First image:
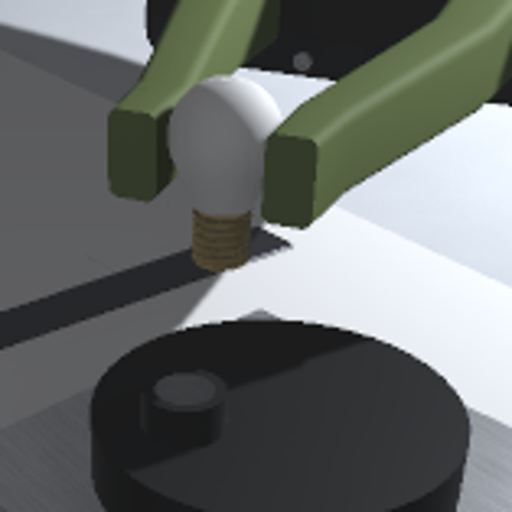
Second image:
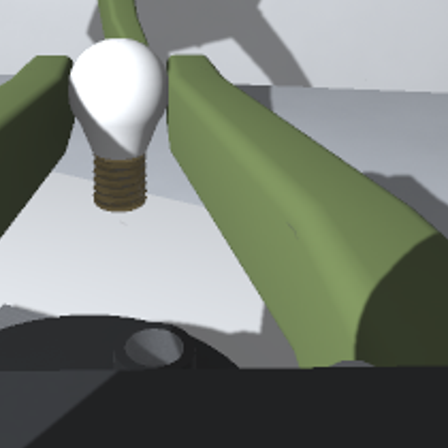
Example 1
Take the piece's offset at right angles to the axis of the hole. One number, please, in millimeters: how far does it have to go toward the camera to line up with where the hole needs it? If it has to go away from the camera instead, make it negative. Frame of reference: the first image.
-5 mm
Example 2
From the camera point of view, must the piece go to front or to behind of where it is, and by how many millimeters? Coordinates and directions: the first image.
To behind, 5 mm
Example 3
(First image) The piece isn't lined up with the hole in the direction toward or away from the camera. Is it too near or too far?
Too near
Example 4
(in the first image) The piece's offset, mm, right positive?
6 mm
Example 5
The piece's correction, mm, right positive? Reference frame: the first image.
-6 mm
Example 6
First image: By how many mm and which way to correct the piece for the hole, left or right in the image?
6 mm left
